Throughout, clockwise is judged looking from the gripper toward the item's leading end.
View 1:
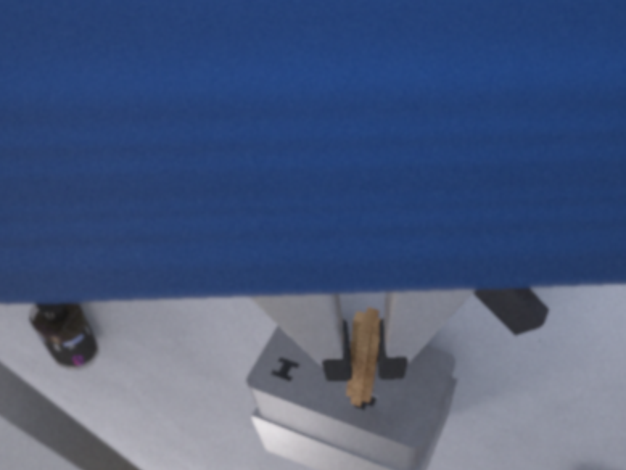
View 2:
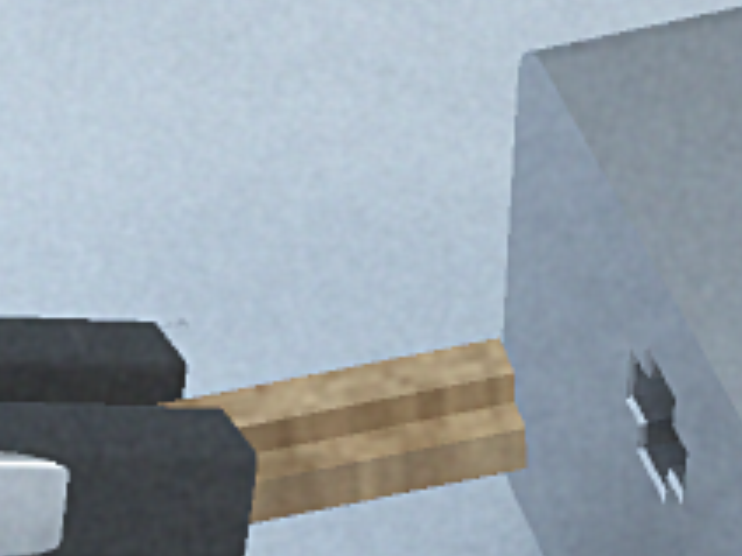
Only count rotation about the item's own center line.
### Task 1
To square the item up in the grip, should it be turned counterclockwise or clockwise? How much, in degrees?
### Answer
20 degrees counterclockwise
